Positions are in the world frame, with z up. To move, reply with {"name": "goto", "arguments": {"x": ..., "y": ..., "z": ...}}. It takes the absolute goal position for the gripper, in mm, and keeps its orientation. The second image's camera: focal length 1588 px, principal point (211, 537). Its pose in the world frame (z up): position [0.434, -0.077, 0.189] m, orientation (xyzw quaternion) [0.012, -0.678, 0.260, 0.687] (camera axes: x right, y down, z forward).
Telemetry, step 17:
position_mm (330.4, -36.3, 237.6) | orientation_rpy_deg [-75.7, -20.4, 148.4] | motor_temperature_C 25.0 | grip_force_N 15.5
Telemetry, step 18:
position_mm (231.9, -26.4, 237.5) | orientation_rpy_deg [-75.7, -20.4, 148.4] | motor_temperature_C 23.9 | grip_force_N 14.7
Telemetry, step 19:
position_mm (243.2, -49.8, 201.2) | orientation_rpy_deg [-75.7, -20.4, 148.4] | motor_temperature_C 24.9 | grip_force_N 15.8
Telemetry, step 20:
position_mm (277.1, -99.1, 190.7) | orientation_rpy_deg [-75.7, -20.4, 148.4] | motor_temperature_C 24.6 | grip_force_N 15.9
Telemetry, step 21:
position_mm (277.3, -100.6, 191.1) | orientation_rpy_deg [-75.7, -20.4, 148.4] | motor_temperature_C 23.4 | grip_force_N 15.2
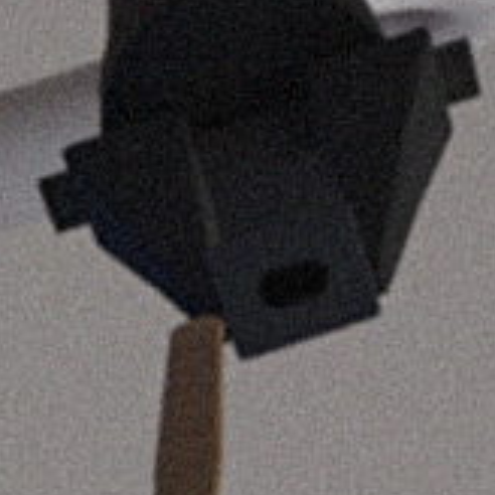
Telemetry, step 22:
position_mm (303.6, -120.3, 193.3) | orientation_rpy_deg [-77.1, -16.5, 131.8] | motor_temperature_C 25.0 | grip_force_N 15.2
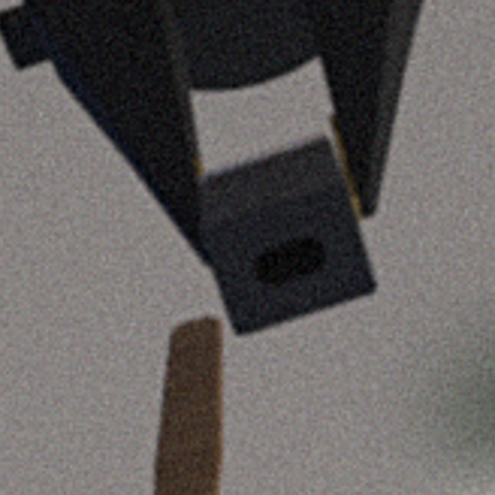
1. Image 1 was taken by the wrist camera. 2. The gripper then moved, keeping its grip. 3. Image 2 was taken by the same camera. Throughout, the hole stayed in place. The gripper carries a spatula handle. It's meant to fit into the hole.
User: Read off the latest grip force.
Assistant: 15.2 N

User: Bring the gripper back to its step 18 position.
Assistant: {"name": "goto", "arguments": {"x": 231.9, "y": -26.4, "z": 237.5}}

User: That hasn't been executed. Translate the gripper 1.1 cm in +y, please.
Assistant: {"name": "goto", "arguments": {"x": 303.6, "y": -109.3, "z": 193.3}}

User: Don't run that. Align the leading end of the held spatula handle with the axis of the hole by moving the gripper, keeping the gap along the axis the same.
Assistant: {"name": "goto", "arguments": {"x": 307.5, "y": -119.5, "z": 208.3}}
